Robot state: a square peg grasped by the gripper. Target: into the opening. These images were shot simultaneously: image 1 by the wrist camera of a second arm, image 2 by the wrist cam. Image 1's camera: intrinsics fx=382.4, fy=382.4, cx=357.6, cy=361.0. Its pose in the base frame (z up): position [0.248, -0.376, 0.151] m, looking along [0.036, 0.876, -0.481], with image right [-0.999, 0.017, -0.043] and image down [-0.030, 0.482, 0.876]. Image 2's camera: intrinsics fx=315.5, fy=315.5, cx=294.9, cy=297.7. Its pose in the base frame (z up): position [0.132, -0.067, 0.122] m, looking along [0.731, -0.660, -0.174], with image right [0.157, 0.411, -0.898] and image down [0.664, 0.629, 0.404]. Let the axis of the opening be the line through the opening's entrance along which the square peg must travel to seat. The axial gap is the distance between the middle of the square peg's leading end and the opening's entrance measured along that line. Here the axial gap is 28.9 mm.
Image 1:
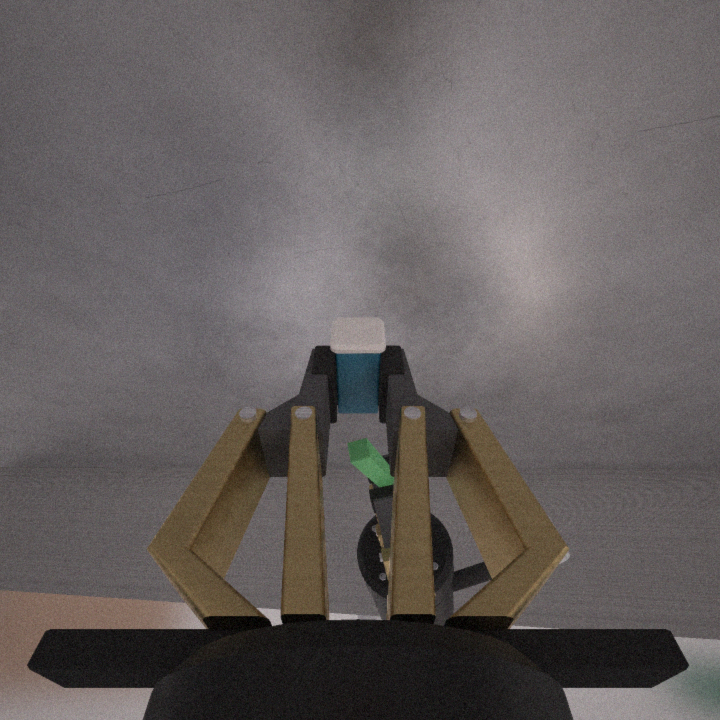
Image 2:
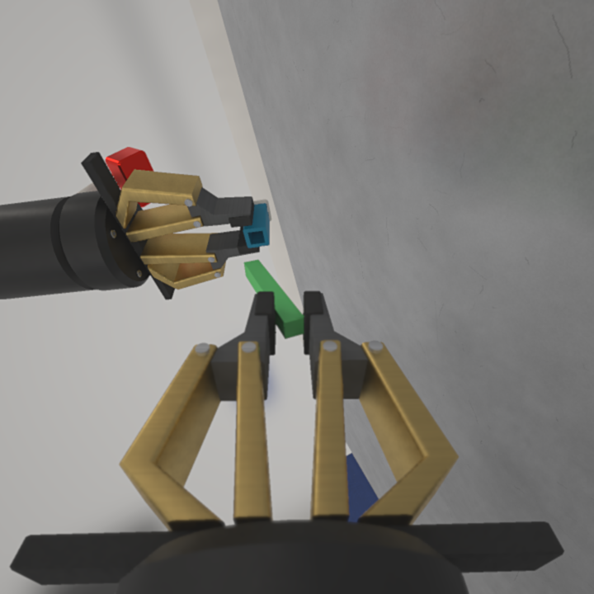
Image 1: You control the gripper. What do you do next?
Tilt the square peg's back end 15 degrees to the left and 21 degrees toward the viewer, pivoting on its tip. Roll it 7 degrees anticlockwise, as seen from its back end. Shift the square peg 2.0 mm away from the viewer. Then slide it straight in.

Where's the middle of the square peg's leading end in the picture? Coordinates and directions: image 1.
(358, 449)

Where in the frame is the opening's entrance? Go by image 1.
(358, 399)

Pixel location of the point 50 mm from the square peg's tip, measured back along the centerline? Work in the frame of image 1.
(382, 474)

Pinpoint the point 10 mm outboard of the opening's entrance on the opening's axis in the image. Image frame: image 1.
(358, 416)

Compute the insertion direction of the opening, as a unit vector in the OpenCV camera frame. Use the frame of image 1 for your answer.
[0.00, -0.77, -0.64]

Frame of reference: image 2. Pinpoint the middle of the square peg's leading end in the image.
(251, 267)

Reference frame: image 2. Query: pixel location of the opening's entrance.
(256, 237)

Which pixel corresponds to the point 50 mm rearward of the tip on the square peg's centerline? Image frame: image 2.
(279, 306)

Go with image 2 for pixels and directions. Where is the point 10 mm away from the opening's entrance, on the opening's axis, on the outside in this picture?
(256, 247)

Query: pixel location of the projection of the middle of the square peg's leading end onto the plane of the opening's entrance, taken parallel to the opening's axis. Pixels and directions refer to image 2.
(253, 238)

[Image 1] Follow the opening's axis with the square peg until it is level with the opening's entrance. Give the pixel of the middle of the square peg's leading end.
(358, 403)
